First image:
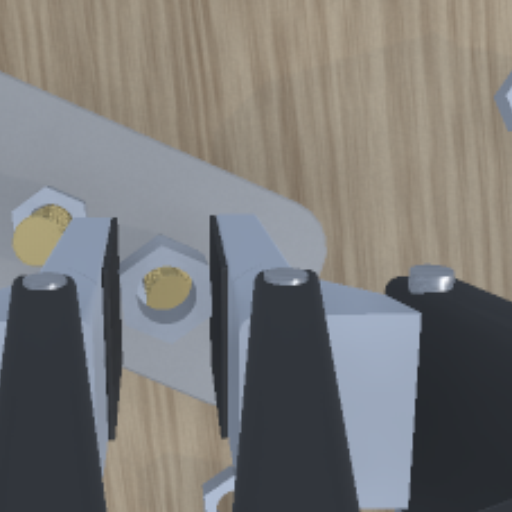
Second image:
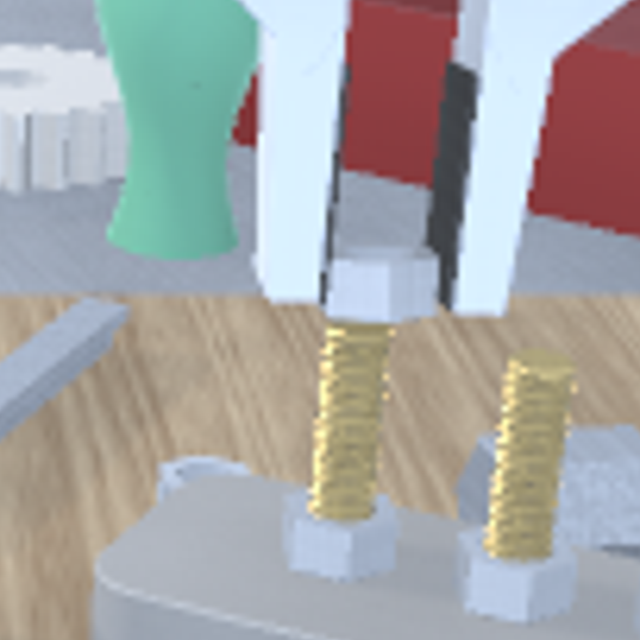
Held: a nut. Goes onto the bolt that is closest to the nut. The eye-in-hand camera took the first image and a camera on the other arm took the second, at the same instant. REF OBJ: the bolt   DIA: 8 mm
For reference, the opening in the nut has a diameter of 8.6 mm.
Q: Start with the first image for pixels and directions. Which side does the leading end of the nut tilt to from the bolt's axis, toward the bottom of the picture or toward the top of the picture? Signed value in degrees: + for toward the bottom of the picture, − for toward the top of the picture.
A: -8
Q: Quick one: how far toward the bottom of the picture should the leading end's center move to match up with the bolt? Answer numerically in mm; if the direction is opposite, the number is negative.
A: 3
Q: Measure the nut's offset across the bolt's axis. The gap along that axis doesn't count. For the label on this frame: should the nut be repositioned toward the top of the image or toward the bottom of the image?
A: Bottom
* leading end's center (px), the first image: (163, 282)
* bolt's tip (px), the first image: (172, 299)
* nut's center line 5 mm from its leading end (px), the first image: (165, 291)
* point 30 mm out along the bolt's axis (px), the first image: (182, 338)
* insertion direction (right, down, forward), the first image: [-0.01, -0.14, 0.99]
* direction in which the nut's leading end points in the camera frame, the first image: [-0.06, -0.28, 0.96]
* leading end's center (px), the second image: (375, 311)
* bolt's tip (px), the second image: (359, 325)
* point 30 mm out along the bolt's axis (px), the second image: (383, 71)
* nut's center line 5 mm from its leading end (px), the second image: (377, 268)
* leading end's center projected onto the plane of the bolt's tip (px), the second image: (373, 335)
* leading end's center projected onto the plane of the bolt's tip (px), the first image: (162, 279)
